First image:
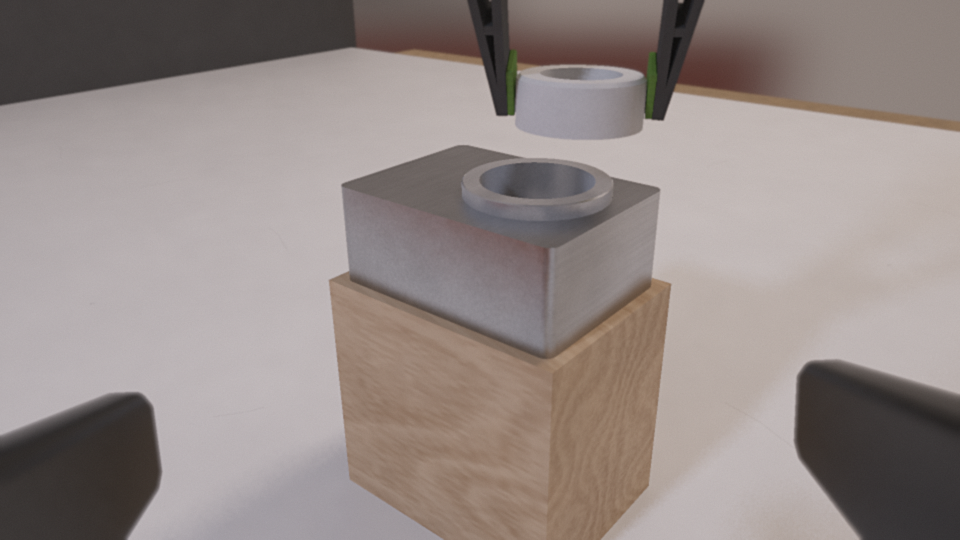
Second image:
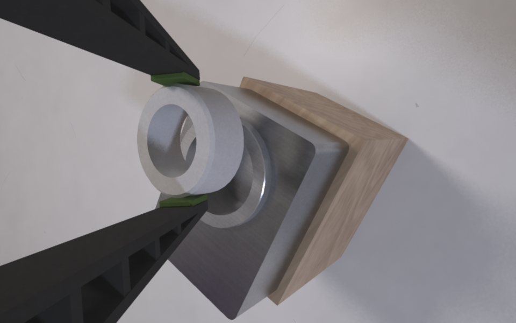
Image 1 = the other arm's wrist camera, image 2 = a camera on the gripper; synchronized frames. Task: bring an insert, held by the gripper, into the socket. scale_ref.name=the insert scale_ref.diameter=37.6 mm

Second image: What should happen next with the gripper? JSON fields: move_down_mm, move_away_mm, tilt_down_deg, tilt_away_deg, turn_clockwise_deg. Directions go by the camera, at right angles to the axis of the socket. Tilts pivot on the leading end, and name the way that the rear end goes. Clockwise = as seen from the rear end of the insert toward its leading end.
{"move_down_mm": 12.4, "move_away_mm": 13.1, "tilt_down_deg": 0, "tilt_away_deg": -2, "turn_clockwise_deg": 0}
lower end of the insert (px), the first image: (578, 125)
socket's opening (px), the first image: (537, 179)
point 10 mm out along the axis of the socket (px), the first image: (537, 149)
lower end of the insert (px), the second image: (202, 140)
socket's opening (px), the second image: (216, 171)
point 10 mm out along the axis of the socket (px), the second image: (200, 173)
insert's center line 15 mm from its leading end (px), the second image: (170, 141)
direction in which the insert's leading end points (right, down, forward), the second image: [0.59, -0.06, 0.81]
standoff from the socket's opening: 21.5 mm
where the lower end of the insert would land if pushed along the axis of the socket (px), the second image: (238, 139)
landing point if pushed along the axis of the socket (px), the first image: (575, 193)
